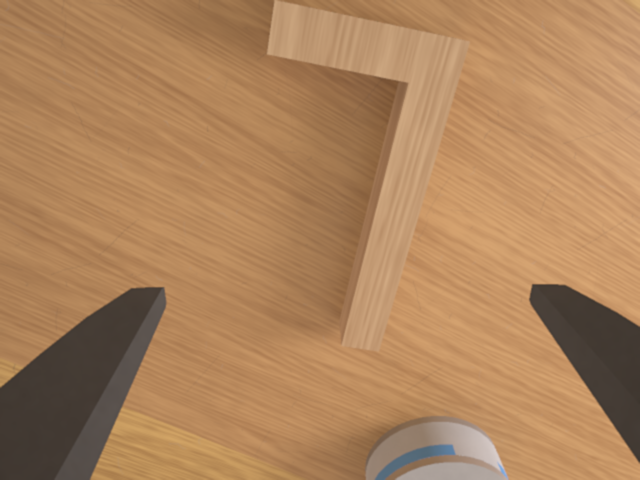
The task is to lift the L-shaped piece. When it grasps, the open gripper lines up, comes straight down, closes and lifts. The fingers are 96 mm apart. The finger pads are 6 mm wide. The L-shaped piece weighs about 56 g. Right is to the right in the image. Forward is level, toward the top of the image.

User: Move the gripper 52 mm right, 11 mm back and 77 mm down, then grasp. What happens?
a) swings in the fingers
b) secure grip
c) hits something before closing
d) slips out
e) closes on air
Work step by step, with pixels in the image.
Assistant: Open fingertips: (344, 220) and (577, 218)
Their height above the table: 46 mm
Way in: clear.
Between the pads: nothing. They close 24 mm short of it.
Answer: e
